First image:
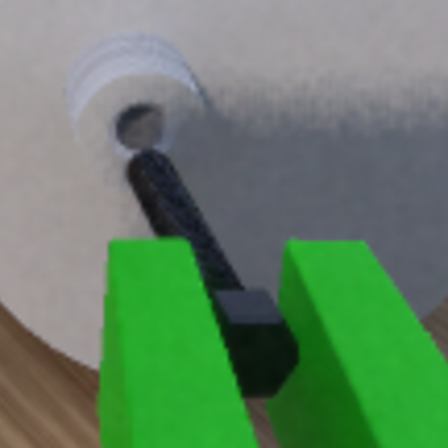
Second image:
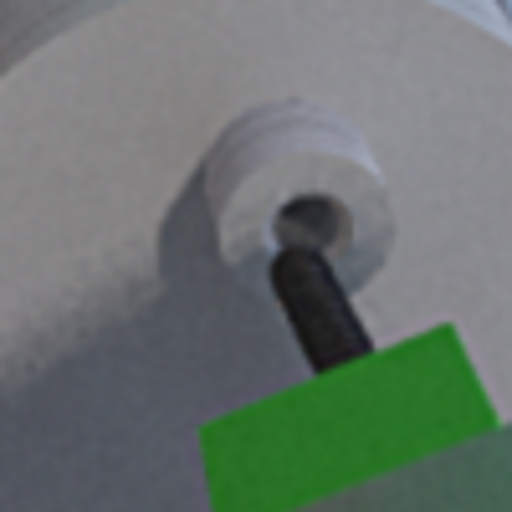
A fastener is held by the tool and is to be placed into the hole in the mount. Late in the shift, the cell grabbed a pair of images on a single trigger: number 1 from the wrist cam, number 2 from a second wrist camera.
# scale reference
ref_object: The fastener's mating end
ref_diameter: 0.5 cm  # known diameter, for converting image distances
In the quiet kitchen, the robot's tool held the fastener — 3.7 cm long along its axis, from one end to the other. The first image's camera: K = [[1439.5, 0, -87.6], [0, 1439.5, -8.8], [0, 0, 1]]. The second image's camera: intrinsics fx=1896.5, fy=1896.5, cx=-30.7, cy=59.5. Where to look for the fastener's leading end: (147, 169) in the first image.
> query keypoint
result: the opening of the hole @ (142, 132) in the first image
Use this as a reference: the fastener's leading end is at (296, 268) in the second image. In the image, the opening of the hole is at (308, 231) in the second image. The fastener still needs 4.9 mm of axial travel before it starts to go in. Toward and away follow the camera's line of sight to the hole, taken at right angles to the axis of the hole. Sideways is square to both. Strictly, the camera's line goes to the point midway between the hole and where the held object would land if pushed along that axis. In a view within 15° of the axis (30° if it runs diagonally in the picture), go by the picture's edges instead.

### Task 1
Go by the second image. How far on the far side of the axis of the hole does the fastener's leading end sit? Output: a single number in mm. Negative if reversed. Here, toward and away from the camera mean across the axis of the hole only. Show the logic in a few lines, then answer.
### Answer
The second image: tip at (296, 268), hole at (308, 231)
The first image: tip at (147, 169), hole at (142, 132)
Let g be the gap along the axis, d the offset away from the second image's camera, and s the offset to the right in the second image
s ≈ -1.9 mm
In the second image it looks 2.4 mm out along the axis: 0.48 g + 0.88 d + 0.01 s = 2.4
In the first image it looks -0.7 mm across the axis (right is positive): 0.91 d + 0.42 s = -0.7
Solving: g = 4.8 mm, d = 0.1 mm
Final answer: 0.1
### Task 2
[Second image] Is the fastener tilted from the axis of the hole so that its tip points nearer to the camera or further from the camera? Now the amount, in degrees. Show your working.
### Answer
If it were straight, the fastener would be seen about 29° from end-on
It's seen about 33° from end-on
Its rear end leans 33 - 29 = 4° further from the camera, so its tip points nearer to the camera
Final answer: 4° nearer
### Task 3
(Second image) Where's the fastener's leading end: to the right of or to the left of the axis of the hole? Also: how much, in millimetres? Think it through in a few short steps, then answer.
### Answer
Tip at (296, 268), hole at (308, 231)
Gap along the axis ≈ 4.9 mm
Pushed straight in, it lands at (287, 240)
Its miss has a component of 22.8 px to the left
Scale that way ≈ 12.24 px/mm
Offset = 22.8 / 12.24 = 1.9 mm
Final answer: 1.9 mm left
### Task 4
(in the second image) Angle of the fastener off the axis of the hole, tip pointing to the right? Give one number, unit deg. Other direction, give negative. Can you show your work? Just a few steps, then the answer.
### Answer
Tip at (296, 268)
10 mm back along its center line: (330, 334)
If it were straight, that would be at (318, 330)
The difference has a component of 10.3 px to the right
At about 13.41 px/mm, that's 10.3 / 13.41 = 0.8 mm
Its rear end leans asin(0.8 / 10) = 5° that way, so its tip points to the left
Final answer: -5
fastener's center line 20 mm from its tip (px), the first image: (197, 259)
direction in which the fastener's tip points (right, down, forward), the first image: [-0.08, -0.30, 0.95]
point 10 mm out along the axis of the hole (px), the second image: (330, 290)
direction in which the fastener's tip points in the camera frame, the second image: [-0.10, -0.40, 0.91]
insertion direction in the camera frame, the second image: [0.00, -0.37, 0.93]
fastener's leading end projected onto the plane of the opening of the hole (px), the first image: (140, 147)
